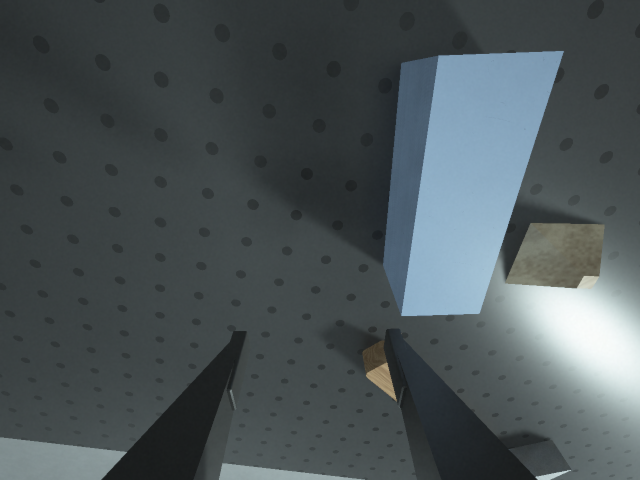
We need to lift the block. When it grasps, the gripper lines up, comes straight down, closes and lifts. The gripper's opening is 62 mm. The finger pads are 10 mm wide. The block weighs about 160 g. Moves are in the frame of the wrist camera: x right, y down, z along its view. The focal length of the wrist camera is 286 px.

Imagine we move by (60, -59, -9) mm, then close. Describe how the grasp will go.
It's held firmly, and lifts cleanly.
